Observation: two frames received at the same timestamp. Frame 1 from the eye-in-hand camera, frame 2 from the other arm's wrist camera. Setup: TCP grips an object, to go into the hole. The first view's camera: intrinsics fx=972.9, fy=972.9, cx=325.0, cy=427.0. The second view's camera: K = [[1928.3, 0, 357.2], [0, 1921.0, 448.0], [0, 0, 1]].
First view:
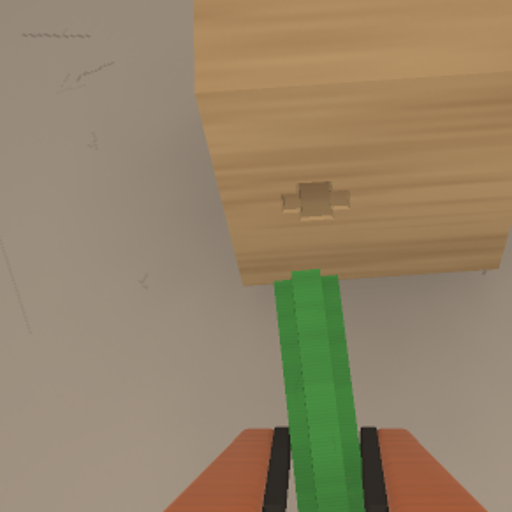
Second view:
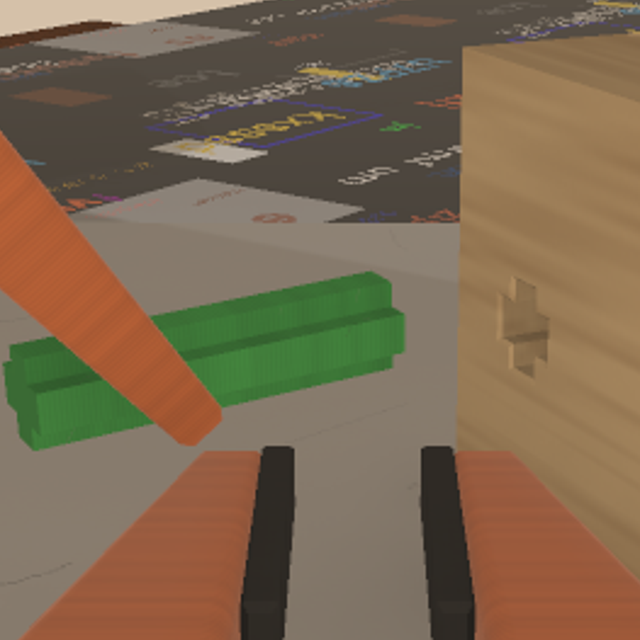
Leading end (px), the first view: (305, 283)
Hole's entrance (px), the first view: (315, 201)
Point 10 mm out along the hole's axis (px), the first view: (318, 258)
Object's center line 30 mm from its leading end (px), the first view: (328, 479)
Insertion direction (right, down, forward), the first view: [-0.06, -0.94, 0.32]
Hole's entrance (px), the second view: (522, 329)
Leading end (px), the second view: (382, 319)
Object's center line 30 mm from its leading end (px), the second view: (112, 378)
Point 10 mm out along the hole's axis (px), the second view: (438, 342)
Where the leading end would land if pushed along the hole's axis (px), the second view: (513, 300)
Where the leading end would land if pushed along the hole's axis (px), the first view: (300, 193)

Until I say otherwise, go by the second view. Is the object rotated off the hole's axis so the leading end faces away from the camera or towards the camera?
Away

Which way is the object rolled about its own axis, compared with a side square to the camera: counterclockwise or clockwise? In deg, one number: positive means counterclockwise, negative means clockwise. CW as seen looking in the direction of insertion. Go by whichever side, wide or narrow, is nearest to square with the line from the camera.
-23

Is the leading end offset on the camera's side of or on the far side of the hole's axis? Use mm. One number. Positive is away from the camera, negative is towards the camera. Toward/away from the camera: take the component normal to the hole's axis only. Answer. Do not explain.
1

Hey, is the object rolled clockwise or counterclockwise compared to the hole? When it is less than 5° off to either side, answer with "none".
none

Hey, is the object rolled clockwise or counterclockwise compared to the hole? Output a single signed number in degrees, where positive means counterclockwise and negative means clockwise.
-2

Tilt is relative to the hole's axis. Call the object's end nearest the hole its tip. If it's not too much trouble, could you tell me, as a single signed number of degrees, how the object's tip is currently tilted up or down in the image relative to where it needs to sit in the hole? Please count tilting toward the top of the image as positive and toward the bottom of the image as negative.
+4°

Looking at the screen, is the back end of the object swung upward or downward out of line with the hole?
downward

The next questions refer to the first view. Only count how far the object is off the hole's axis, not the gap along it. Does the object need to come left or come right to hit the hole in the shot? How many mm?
Right, 2 mm

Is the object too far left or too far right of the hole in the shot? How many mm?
Left, 2 mm
